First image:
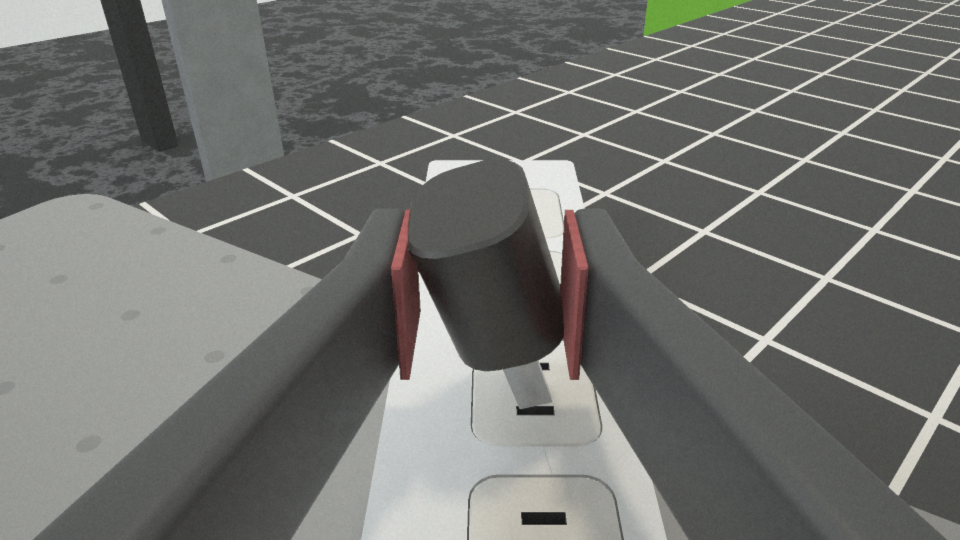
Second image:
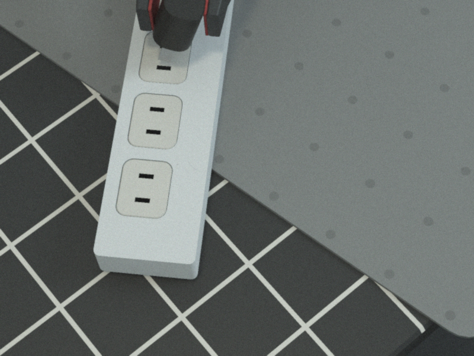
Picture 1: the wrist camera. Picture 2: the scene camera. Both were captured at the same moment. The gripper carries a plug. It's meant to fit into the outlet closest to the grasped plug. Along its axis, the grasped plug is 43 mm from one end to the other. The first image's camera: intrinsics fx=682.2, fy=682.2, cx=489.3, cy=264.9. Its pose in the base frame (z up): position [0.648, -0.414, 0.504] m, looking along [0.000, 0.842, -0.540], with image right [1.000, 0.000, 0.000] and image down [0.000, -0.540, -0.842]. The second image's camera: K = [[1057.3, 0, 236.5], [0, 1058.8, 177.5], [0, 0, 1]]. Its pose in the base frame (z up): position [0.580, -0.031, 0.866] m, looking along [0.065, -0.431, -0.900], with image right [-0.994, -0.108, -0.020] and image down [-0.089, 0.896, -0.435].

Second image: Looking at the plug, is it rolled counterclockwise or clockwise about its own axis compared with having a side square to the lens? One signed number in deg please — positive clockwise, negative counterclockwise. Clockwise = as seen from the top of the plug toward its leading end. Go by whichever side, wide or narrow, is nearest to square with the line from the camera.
-9

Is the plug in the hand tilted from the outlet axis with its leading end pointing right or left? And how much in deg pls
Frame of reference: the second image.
18° left

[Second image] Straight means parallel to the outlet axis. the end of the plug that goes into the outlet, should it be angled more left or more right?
right

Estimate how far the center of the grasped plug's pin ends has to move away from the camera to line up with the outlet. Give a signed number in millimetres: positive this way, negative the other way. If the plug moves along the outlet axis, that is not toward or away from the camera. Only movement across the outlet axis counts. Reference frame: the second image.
-1.5

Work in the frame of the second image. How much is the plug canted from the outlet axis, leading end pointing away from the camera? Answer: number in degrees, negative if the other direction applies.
-1
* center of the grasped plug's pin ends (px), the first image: (534, 378)
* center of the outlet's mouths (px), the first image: (533, 387)
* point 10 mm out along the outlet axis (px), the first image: (535, 348)
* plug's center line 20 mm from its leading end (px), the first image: (505, 304)
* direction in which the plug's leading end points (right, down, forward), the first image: [0.29, 0.75, 0.60]
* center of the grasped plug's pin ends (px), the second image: (165, 50)
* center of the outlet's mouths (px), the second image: (165, 57)
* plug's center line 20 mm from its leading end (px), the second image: (174, 26)
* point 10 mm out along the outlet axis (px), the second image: (163, 46)
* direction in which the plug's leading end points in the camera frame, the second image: [-0.28, 0.48, 0.83]
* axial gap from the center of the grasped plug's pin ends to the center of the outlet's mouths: 3.9 mm
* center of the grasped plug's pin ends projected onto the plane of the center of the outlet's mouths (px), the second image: (166, 54)
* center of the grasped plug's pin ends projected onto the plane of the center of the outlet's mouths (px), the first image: (533, 393)
